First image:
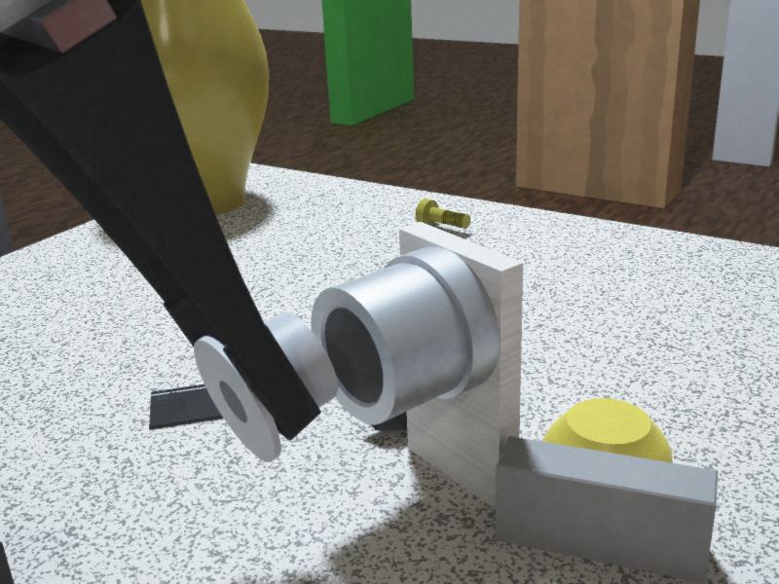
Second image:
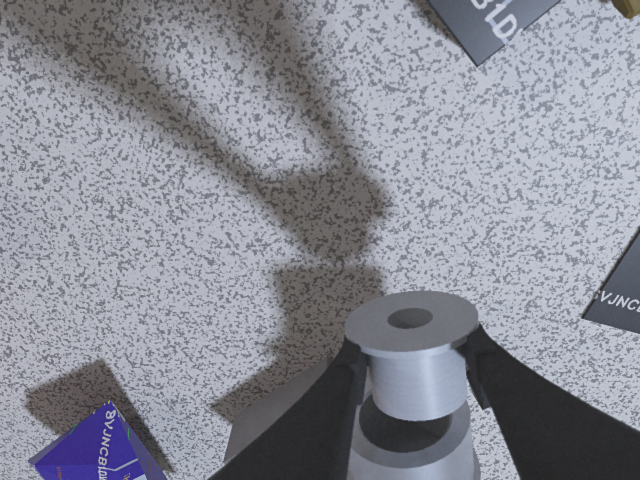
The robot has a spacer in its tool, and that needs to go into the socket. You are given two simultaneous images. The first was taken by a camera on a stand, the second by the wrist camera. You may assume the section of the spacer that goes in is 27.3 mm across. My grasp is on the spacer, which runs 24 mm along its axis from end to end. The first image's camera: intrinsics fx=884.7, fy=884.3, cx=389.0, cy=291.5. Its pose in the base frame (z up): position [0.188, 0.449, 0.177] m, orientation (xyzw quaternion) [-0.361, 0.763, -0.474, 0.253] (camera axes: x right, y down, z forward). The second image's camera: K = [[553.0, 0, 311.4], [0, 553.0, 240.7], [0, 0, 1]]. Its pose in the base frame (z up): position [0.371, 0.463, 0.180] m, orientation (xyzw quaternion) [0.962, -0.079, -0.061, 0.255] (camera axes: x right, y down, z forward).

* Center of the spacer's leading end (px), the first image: [307, 355]
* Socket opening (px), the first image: [350, 356]
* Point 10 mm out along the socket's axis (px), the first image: [320, 369]
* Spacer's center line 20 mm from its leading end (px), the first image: [245, 394]
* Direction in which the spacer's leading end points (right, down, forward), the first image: [0.76, -0.47, 0.45]
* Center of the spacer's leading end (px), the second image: [419, 391]
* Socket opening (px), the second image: [403, 413]
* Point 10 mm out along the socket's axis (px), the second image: [399, 389]
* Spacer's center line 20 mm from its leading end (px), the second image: [411, 330]
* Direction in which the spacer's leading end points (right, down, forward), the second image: [0.17, 0.94, 0.30]
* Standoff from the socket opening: 10 mm
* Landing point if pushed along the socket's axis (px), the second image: [422, 416]
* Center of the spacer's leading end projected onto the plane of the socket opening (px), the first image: [338, 343]
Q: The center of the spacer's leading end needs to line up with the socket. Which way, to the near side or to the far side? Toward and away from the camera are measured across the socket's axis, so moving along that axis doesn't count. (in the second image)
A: Far side
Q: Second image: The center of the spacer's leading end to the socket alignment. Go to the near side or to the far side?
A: Far side
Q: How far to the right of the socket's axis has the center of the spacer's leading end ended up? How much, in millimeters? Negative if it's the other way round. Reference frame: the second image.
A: +6
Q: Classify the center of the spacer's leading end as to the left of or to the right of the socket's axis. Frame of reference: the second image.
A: Right
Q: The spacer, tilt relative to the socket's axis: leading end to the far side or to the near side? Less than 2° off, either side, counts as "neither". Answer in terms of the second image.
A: Near side
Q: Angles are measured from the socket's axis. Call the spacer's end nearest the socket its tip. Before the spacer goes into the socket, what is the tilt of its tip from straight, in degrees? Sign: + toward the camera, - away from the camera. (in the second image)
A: +12°
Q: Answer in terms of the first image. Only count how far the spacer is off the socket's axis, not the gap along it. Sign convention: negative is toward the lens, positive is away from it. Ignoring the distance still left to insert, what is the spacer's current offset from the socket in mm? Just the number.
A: 4
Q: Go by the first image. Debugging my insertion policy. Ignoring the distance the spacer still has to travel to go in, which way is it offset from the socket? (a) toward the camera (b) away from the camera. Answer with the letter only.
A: b
